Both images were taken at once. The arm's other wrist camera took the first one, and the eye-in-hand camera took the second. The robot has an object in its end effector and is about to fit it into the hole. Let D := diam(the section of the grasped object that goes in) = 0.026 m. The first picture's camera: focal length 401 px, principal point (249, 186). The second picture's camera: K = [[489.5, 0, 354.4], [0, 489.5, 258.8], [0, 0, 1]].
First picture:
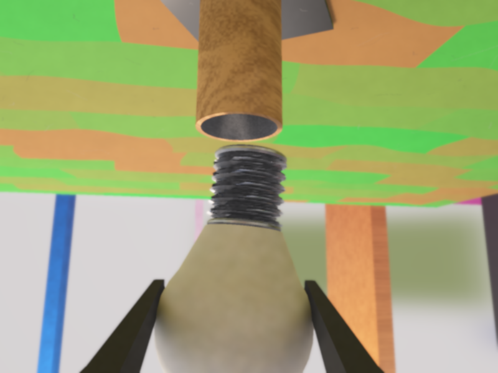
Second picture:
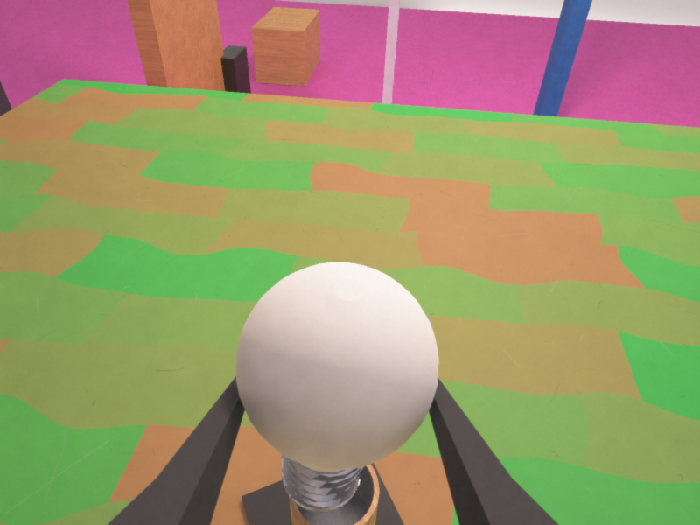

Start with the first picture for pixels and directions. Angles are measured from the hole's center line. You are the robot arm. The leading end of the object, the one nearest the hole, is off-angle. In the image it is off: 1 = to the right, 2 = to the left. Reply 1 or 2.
1
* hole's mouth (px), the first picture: (239, 128)
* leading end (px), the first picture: (251, 155)
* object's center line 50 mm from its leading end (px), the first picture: (236, 303)
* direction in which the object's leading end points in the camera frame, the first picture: [0.10, -0.98, 0.20]
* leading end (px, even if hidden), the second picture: (320, 473)
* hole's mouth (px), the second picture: (334, 487)
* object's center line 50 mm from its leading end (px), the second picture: (335, 378)
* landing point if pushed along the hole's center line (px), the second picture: (321, 488)
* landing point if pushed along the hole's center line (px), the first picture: (251, 128)
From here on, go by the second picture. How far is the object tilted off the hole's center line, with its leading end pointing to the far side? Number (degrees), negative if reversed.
0
